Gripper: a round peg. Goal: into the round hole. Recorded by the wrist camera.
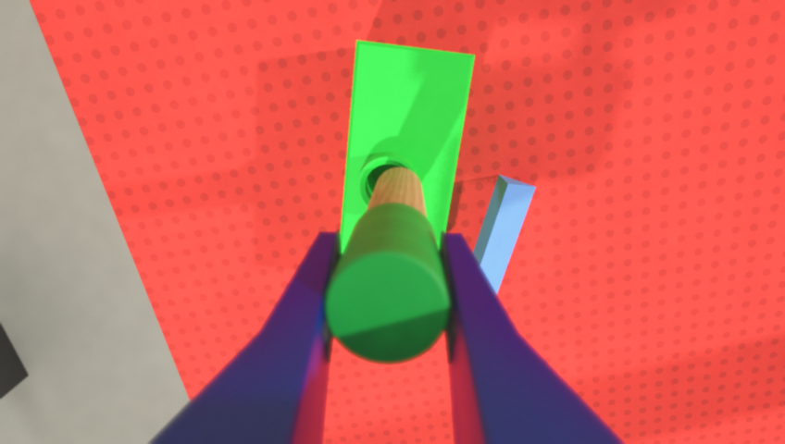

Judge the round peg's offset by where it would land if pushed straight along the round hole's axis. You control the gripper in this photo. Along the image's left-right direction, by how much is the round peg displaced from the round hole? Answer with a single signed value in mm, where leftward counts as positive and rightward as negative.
-4.3 mm

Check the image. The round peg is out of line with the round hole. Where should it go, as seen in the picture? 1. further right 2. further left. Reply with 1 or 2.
2

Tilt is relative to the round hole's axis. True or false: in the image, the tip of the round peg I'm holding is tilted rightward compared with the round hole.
True

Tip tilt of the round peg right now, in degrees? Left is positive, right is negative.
-2°

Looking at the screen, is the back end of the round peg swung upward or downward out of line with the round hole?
upward

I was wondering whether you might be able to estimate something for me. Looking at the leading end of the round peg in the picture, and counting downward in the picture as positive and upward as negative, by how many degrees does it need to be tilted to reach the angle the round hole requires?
-3°
